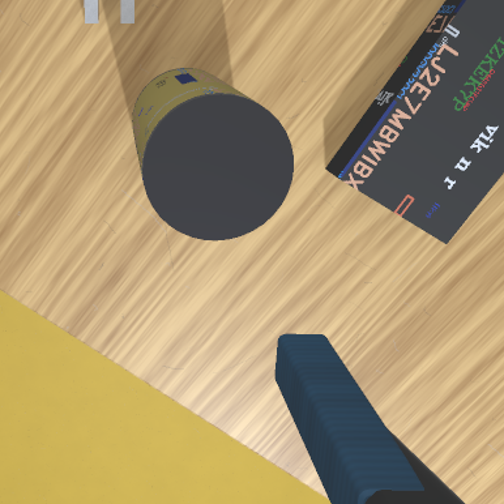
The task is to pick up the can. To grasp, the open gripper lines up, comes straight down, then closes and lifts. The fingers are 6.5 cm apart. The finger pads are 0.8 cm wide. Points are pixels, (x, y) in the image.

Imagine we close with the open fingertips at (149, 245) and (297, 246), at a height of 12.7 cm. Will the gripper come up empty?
Yes
